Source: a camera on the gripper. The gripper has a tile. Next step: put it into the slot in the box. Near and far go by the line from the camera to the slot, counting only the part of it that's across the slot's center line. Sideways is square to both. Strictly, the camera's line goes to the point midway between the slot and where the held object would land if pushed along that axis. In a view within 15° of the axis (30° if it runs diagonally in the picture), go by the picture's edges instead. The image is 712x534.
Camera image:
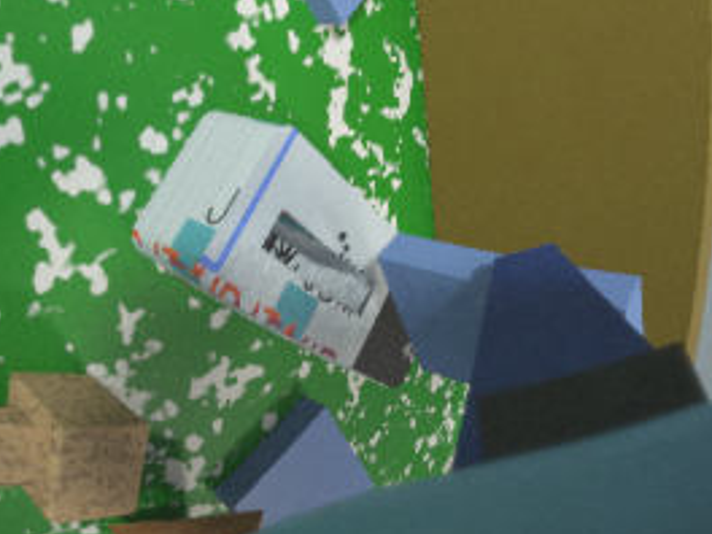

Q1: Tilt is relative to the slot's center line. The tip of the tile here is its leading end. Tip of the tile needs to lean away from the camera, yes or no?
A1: No
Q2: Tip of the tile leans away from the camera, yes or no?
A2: Yes
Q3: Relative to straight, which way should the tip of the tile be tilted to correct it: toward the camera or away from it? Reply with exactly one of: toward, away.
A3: toward
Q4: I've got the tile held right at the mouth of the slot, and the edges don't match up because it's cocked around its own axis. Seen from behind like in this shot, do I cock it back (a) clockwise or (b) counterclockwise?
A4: b
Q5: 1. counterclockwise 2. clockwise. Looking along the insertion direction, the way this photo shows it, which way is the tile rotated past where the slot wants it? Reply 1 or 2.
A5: 2
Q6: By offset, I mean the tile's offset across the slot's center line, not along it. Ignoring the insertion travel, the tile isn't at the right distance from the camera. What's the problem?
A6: It's too far from the camera.
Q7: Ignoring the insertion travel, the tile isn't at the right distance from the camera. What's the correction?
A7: Bring it closer to the camera.
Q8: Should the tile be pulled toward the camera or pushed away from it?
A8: pulled
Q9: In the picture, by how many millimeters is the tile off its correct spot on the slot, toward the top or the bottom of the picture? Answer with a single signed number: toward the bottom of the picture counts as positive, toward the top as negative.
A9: +1.8 mm
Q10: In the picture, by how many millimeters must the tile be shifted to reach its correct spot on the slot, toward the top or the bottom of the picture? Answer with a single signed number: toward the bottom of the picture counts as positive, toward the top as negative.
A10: -1.8 mm
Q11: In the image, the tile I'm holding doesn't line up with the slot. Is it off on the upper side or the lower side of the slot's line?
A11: lower
